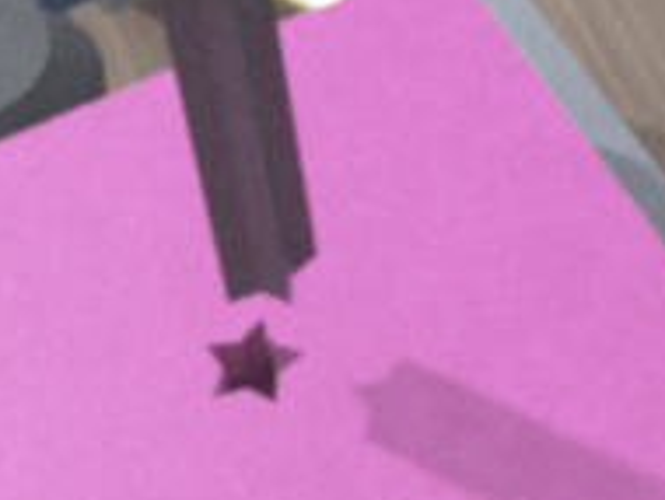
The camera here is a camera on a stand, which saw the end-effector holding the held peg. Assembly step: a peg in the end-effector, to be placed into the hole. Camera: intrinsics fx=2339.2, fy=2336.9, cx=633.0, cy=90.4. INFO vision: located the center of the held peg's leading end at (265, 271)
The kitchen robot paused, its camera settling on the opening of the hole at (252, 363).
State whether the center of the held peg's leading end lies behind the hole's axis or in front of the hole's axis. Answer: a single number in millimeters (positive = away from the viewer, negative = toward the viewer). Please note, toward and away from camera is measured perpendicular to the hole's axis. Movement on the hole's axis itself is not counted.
2
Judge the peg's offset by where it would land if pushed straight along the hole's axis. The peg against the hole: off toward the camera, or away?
away
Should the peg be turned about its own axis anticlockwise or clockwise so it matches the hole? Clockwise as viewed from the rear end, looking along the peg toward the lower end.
Clockwise
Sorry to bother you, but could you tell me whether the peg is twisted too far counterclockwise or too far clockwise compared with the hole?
Counterclockwise
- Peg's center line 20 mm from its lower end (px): (243, 163)
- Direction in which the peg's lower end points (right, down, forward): [0.00, 0.63, 0.78]
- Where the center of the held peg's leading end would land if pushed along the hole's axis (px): (280, 343)
